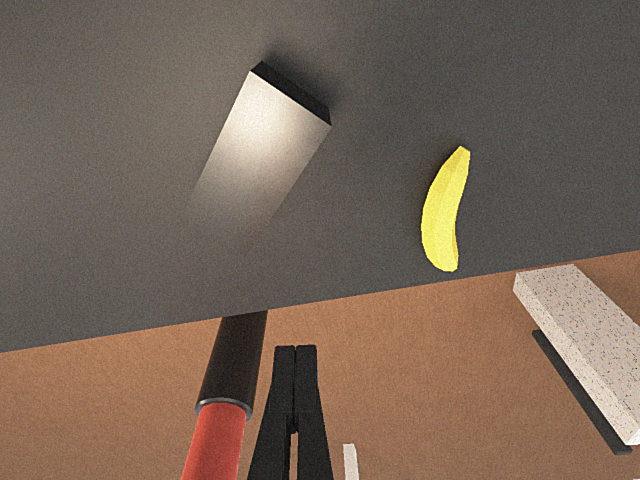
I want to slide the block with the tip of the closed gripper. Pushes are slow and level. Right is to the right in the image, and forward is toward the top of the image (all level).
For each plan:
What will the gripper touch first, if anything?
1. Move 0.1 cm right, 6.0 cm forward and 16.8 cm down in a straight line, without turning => The block
